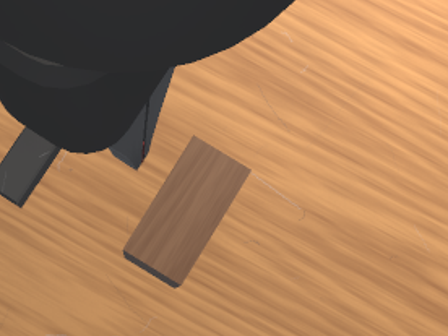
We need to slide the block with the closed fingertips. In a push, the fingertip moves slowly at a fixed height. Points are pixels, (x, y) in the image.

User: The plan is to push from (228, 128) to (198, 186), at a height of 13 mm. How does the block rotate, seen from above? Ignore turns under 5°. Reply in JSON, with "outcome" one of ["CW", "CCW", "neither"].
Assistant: {"outcome": "neither"}

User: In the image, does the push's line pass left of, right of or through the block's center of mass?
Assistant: Through it

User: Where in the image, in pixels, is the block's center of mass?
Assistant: (183, 217)

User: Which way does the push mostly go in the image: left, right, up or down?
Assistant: down
